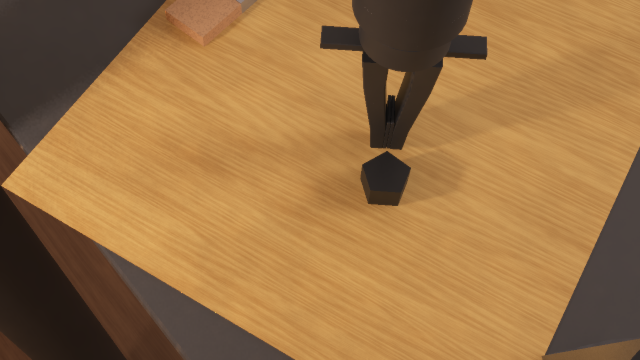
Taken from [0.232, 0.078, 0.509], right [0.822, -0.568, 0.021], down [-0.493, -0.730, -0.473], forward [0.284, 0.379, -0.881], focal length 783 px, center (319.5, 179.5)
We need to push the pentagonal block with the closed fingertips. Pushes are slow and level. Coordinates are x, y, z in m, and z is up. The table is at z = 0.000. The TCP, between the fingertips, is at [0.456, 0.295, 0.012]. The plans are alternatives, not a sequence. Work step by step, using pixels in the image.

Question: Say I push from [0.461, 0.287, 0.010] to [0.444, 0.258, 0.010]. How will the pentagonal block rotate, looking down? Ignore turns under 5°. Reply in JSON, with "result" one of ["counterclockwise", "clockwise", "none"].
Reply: Center of mass: [385, 180]
Path: [397, 140] to [404, 179]
Looking along the push, its line passes 0.014 m left of the center of mass.
Pushing on the left turns it clockwise.
Answer: {"result": "clockwise"}

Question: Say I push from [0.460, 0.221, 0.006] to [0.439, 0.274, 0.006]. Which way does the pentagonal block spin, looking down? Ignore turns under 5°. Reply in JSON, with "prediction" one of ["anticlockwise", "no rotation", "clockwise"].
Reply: Center of mass: [385, 180]
Path: [452, 210] to [384, 170]
Looking along the push, its line passes 0.009 m right of the center of mass.
Pushing on the right turns it counterclockwise.
Answer: {"prediction": "anticlockwise"}

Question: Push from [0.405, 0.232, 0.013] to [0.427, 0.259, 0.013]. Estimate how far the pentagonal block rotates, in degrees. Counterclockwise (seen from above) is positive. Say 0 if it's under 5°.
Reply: Center of mass: [385, 180]
Path: [383, 232] to [385, 188]
The line of the push goes through the center of mass.
That leaves almost no lever to turn it.
Answer: 0

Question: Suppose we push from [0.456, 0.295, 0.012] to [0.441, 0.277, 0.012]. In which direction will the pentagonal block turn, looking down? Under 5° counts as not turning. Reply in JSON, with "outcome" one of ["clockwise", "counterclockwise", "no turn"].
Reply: Center of mass: [385, 180]
Path: [386, 135] to [385, 161]
The line of the push goes through the center of mass.
That leaves almost no lever to turn it.
Answer: {"outcome": "no turn"}

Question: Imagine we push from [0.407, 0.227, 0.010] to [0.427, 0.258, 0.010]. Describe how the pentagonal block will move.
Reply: Center of mass: [385, 180]
Path: [389, 239] to [386, 192]
The line of the push goes through the center of mass.
That leaves almost no lever to turn it.
Answer: It slides along with almost no turn.
